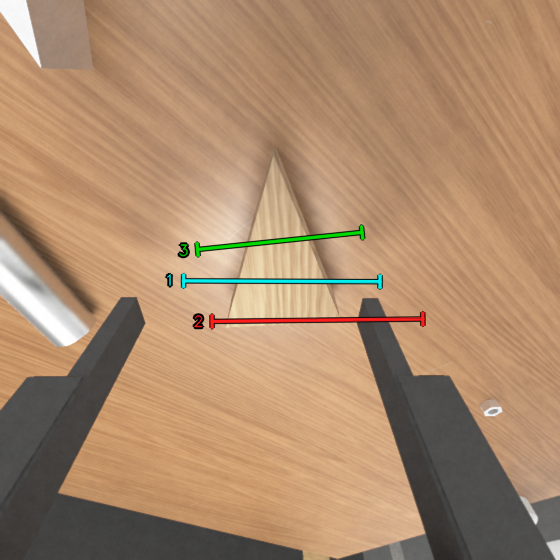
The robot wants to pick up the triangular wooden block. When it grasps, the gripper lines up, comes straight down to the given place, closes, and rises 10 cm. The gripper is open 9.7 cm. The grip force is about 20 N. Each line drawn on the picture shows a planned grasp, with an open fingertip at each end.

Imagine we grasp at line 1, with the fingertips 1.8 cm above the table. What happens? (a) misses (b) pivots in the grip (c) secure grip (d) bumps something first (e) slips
c

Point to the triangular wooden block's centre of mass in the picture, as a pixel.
(280, 268)
